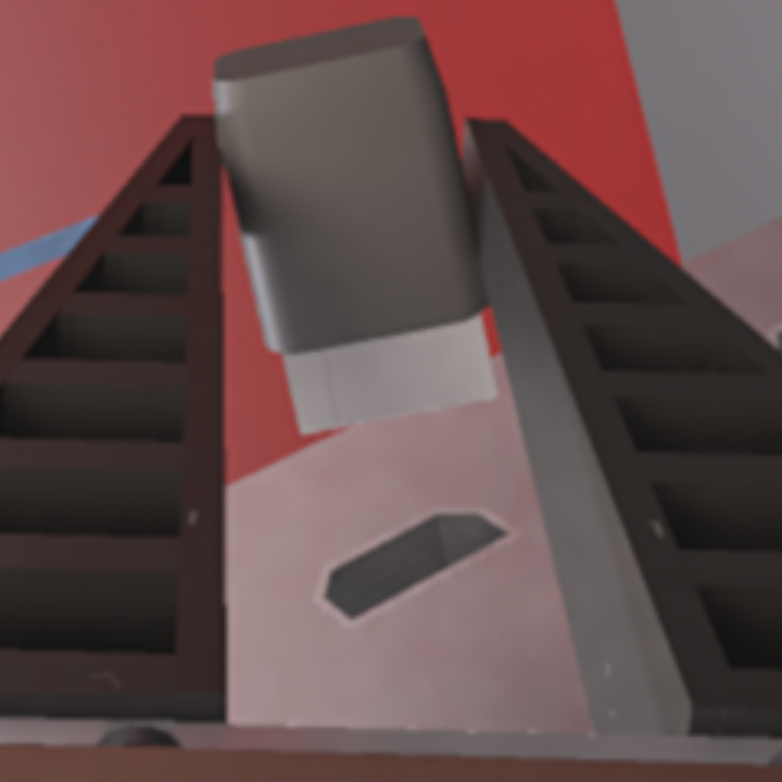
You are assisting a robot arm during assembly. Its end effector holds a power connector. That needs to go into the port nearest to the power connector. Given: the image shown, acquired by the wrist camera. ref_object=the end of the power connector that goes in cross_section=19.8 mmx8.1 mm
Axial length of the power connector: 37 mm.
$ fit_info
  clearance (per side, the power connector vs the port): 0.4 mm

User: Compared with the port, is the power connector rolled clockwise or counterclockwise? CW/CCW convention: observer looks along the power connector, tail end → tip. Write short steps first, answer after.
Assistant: Across its tip, its midline runs from (300, 416) to (492, 379)
Matched to the port, that would run from (314, 437) to (472, 361)
So it's rolled about 30° clockwise
=> clockwise

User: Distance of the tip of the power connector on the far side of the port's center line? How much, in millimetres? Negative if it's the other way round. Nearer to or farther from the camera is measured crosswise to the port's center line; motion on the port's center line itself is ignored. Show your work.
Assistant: Tip at (395, 398), port at (408, 558)
Gap along the axis ≈ 20.5 mm
Pushed straight in, it lands at (433, 579)
Its miss has a component of 25.1 px to the near side
Scale that way ≈ 5.75 px/mm
Offset = 25.1 / 5.75 = 4.4 mm
=> -4.4

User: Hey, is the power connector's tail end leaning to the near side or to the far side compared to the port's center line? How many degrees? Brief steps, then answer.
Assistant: If it were straight, the power connector would be seen about 62° from end-on
It's seen about 64° from end-on
Its tail end leans 64 - 62 = 2° to the far side, so its tip points to the near side
=> far side, 2°

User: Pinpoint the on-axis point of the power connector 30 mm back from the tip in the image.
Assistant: (332, 118)

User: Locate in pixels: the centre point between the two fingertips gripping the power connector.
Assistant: (341, 148)
